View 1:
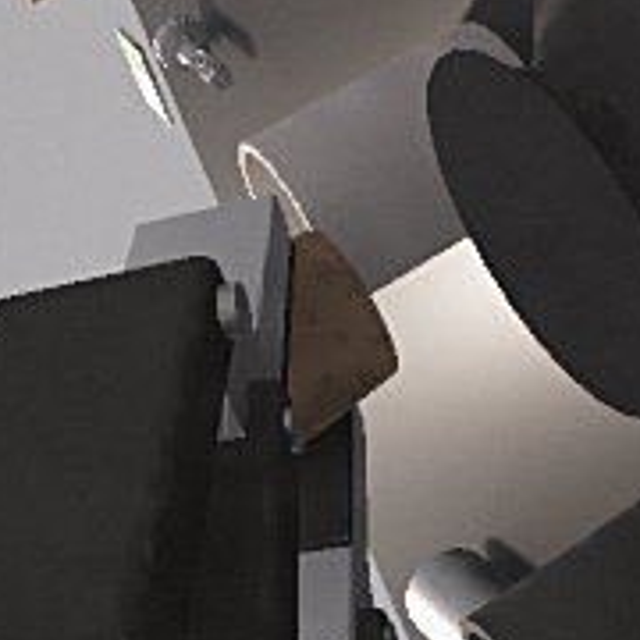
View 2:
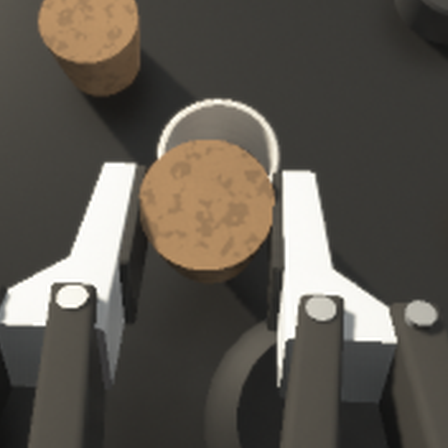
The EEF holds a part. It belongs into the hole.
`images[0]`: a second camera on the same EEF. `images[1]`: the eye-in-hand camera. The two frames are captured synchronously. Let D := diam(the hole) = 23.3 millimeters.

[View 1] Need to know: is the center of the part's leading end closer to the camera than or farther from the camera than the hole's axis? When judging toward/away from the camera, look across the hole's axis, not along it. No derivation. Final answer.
Closer
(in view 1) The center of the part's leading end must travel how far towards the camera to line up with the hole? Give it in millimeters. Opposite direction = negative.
-13.0
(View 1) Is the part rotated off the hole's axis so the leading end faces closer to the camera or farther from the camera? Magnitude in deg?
0.0 degrees
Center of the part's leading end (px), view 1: (352, 301)
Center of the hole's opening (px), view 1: (288, 229)
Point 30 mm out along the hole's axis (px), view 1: (88, 344)
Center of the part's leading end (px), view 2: (209, 234)
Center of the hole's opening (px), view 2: (218, 154)
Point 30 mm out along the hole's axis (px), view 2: (217, 96)
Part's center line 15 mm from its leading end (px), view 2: (207, 215)
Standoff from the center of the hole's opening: 0.2 mm
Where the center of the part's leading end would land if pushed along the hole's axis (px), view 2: (209, 234)
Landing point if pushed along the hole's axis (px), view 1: (353, 300)
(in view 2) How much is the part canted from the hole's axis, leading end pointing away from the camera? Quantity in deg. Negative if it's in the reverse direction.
0.1
